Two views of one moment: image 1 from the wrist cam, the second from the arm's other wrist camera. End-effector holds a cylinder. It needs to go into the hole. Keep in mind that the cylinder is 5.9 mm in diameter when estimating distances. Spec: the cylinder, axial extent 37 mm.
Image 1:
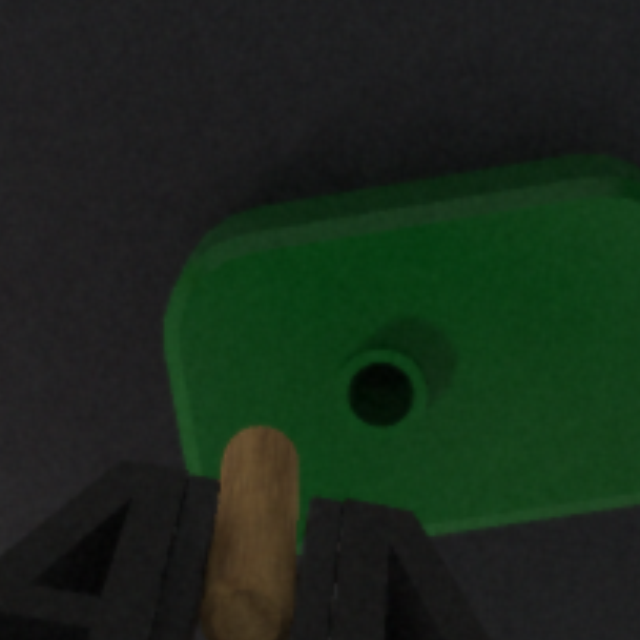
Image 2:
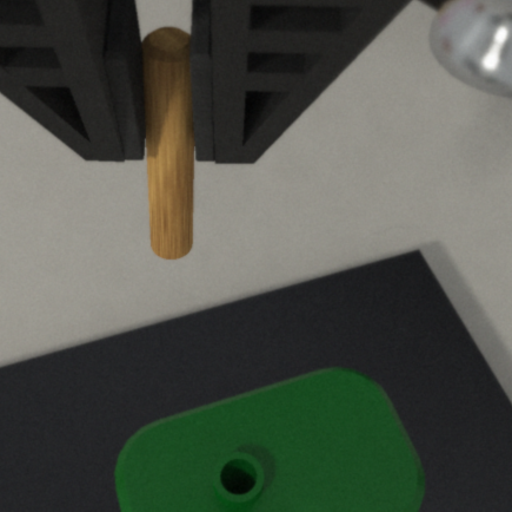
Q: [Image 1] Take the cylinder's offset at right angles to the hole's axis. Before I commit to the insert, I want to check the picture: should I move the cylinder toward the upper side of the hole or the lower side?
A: Move it toward the lower side in the picture.

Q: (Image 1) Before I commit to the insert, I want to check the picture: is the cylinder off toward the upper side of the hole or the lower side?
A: It's off toward the upper side in the picture.

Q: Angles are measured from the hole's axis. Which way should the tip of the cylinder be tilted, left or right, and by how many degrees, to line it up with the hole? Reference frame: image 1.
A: Right, 2 degrees

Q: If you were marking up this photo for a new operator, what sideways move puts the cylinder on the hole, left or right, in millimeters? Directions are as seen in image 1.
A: Right, 9 mm

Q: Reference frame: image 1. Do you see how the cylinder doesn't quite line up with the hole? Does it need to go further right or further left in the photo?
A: It needs to go further right.
